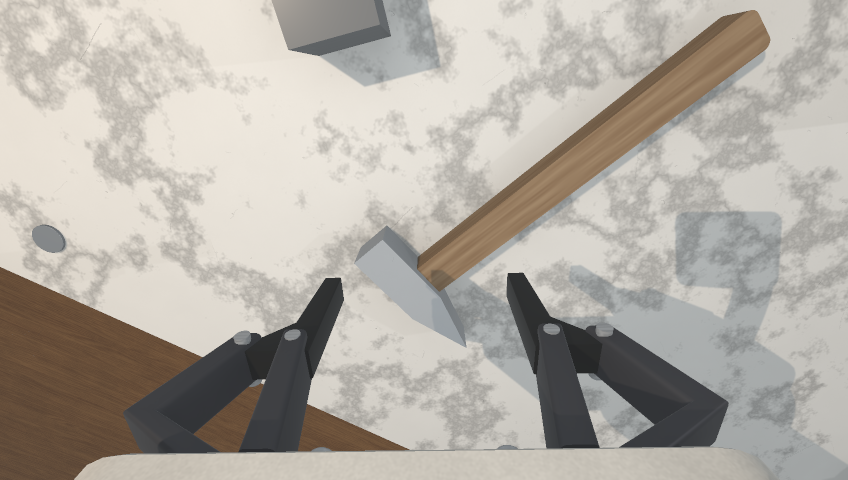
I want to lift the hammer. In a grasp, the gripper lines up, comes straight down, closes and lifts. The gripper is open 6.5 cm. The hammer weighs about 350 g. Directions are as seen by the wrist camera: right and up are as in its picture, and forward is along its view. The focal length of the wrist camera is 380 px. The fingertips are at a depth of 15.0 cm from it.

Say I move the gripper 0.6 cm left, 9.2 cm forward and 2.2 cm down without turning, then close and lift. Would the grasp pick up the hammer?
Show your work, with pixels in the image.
Open fingertips: [363, 304] and [465, 301]
Their height above the table: 1.6 cm
Way in: clear.
The fingers overlap it by 0.8 cm from their tips.
Width at the pads: 3.1 cm
Once gripped, the pads press on it about 10° from head-on.
Weight: about 350 g
Center of mass: [429, 269], 2.2 cm horizontally from the middle of where it's gripped
The pads can hold that.
Answer: Yes

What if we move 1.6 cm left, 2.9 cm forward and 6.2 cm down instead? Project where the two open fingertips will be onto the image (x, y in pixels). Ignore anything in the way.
[322, 412] and [459, 410]

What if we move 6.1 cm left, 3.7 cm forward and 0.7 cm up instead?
[234, 264] and [364, 260]
